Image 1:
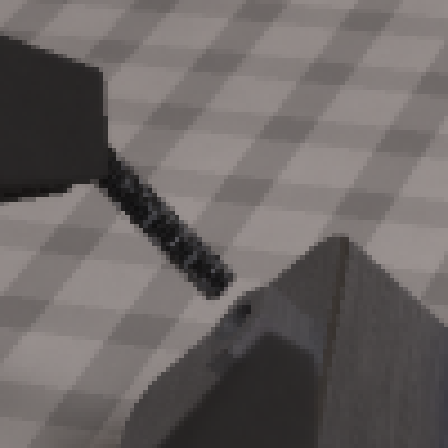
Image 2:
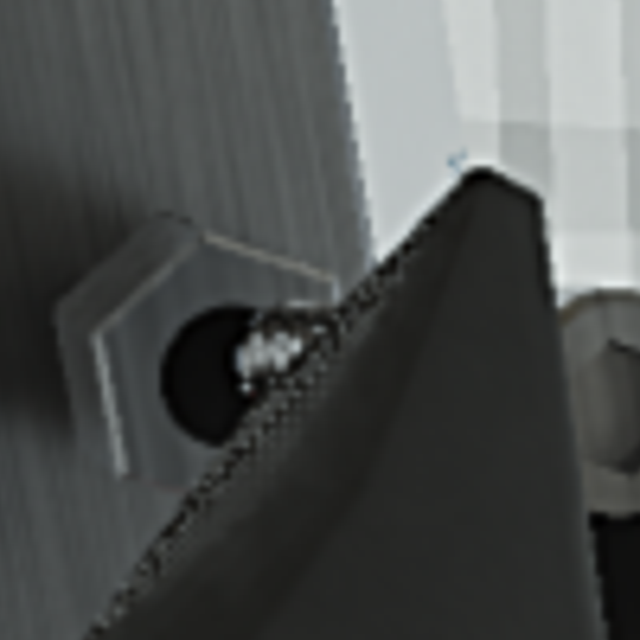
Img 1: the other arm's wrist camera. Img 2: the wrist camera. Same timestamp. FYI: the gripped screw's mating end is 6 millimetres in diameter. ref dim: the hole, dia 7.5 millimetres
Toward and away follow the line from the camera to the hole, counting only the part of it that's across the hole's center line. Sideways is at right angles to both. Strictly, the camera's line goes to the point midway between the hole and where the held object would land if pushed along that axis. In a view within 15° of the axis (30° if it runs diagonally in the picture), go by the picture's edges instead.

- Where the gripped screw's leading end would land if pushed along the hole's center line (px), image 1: (245, 308)
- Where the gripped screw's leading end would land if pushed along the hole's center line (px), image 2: (267, 344)
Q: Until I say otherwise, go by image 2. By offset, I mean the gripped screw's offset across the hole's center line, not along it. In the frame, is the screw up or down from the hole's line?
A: It's up from the line in the frame.
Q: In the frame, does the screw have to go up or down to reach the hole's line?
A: It has to go down in the frame.
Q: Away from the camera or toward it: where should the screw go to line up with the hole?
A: Toward it
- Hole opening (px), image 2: (230, 376)
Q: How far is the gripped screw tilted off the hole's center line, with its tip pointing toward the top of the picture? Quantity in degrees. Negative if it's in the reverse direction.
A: -6
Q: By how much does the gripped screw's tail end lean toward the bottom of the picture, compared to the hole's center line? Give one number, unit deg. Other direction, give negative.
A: -6
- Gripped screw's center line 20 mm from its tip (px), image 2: (437, 380)
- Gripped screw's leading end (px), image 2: (294, 358)
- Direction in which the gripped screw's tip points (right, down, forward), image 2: [-0.32, -0.04, 0.95]
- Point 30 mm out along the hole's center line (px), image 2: (428, 493)
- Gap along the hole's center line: 4.6 mm
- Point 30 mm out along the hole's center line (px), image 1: (78, 188)
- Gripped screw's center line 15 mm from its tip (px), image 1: (150, 214)
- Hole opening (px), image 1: (234, 321)
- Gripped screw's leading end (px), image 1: (222, 288)
